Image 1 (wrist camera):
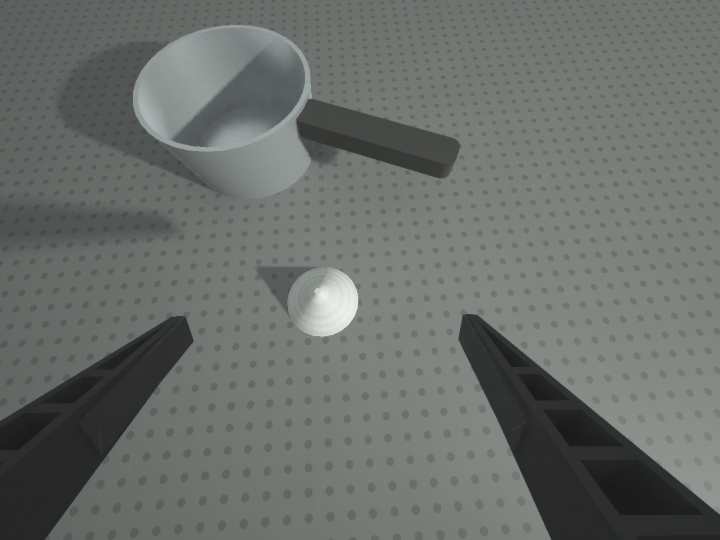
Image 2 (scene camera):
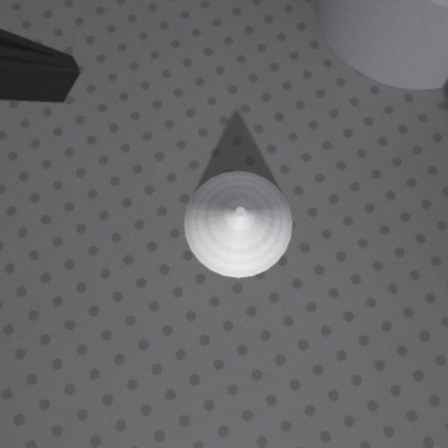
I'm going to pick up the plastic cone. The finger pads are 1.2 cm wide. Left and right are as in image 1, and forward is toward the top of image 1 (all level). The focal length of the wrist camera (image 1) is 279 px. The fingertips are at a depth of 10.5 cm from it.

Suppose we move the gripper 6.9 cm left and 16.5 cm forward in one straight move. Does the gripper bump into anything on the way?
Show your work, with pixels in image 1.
Path of the gripper's tip: [325, 327] to [216, 38]
Height above the table: 9.4 cm to 9.4 cm
Nothing is in the way.
Answer: No

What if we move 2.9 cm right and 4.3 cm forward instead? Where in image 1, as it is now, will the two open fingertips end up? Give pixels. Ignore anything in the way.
[278, 226] and [516, 224]

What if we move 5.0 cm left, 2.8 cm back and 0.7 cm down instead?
[51, 409] and [326, 407]
